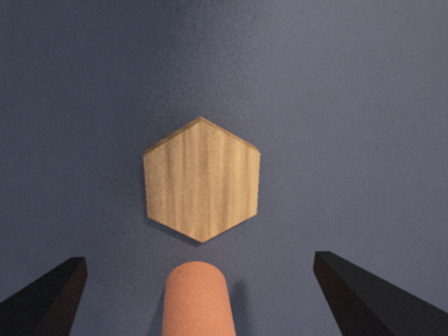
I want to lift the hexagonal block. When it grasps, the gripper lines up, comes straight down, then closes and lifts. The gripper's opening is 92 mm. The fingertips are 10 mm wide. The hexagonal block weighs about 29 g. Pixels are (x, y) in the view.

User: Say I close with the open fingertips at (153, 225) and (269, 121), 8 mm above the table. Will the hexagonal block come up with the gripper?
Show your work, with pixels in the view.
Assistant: Way in: clear.
The fingers overlap it by 6 mm from their tips.
Width at the pads: 70 mm
Once gripped, the pads press on it about 15° from head-on.
Weight: about 29 g
Center of mass: (201, 182), 0 mm horizontally from the middle of where it's gripped
The pads can hold that.
Answer: Yes.
